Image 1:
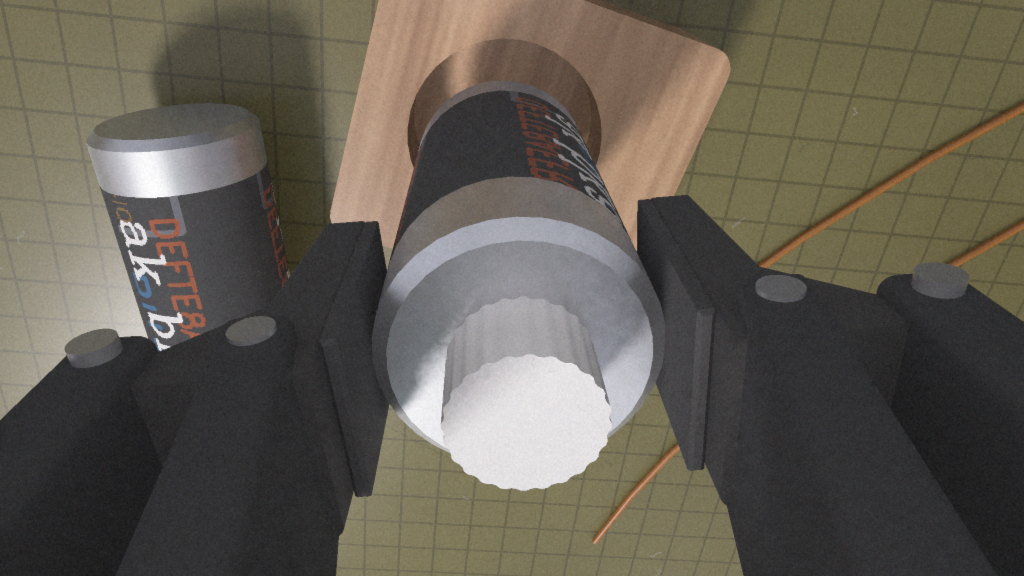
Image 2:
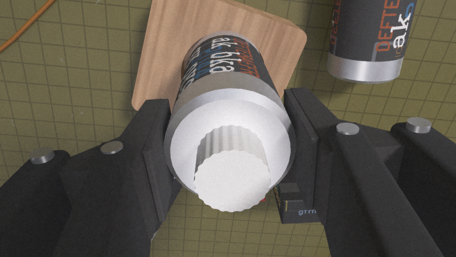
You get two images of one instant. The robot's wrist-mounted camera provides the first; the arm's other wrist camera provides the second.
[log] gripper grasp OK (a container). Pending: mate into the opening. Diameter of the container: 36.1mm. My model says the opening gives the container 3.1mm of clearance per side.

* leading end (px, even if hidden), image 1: (501, 162)
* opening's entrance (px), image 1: (505, 140)
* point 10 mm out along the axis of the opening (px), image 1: (506, 154)
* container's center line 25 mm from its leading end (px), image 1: (505, 203)
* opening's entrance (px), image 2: (223, 75)
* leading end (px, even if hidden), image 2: (225, 68)
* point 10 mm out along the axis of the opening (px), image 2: (223, 82)
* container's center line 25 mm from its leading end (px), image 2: (226, 85)
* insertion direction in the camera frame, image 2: [-0.03, -0.47, 0.88]
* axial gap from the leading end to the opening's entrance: 2 mm
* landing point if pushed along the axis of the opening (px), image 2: (224, 67)
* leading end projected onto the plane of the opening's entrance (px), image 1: (501, 160)
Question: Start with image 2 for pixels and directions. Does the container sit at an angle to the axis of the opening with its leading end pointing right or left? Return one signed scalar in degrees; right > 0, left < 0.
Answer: 0.3
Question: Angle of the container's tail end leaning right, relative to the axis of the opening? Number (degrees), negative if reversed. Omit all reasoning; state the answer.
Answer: -0.3
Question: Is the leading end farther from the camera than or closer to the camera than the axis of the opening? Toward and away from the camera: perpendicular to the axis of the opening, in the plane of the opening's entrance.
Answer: closer
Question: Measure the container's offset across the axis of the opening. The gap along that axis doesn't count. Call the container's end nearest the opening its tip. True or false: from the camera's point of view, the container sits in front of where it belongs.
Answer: True
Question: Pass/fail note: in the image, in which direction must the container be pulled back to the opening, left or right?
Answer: Left
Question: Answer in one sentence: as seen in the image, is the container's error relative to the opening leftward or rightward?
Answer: Its error is rightward.
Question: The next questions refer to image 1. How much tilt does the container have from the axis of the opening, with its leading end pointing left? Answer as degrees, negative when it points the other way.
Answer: 0.3
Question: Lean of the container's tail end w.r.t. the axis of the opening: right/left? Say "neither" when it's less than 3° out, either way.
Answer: neither
